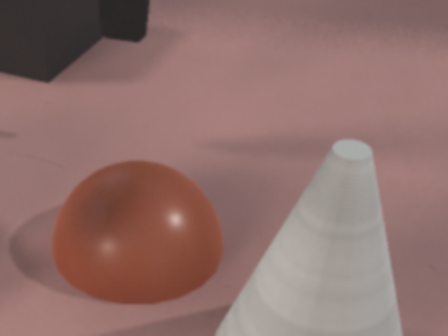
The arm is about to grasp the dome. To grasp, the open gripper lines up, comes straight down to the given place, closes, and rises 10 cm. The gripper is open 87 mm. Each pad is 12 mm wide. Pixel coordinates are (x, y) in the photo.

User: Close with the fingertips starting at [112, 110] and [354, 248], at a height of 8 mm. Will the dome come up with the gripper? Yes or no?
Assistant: No
